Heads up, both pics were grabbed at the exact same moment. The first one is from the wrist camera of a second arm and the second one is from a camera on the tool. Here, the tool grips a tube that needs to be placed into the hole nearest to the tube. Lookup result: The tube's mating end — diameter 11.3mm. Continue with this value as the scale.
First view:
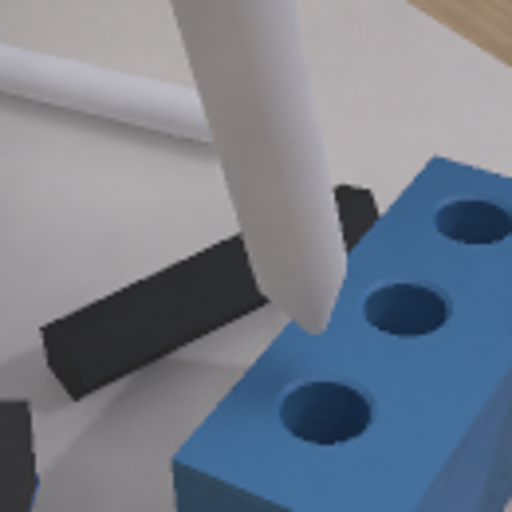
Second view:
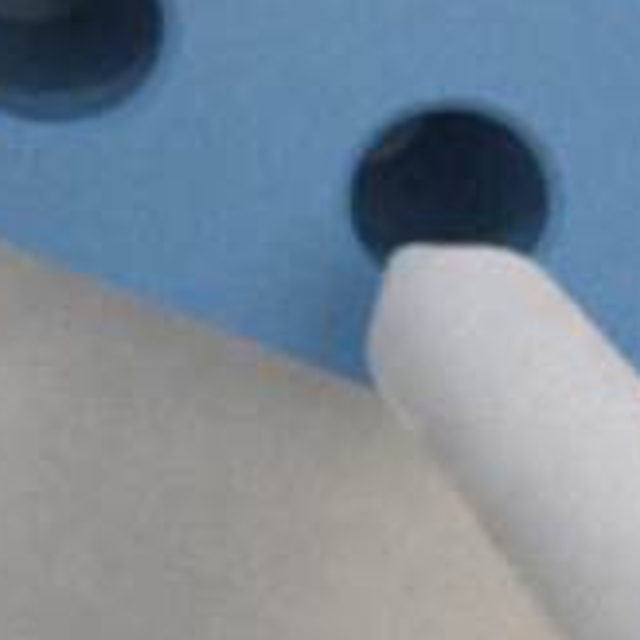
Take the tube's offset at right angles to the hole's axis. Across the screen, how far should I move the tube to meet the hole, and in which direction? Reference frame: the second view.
4.2 mm to the right
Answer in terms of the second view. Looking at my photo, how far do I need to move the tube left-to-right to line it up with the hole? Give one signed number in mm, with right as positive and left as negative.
+4.2 mm
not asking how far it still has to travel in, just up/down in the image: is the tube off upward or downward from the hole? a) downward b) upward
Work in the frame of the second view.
a
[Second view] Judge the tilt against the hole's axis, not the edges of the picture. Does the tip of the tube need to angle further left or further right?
Further right
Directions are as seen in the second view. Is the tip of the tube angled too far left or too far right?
Too far left
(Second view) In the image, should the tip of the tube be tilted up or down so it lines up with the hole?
down
